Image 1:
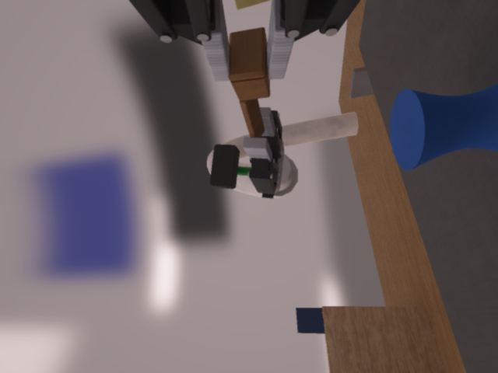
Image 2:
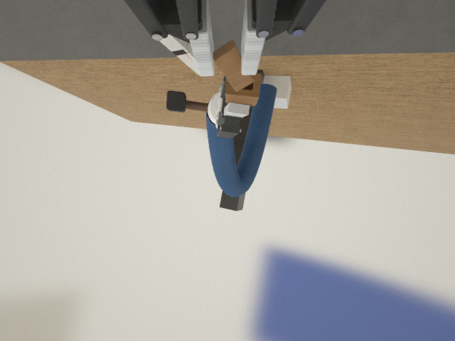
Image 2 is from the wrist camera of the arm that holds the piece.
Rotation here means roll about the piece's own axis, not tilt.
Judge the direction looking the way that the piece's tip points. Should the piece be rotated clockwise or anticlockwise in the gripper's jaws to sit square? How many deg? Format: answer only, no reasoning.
clockwise, 21°
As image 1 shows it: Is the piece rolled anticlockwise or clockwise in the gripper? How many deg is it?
clockwise, 21°
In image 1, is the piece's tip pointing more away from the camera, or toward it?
toward
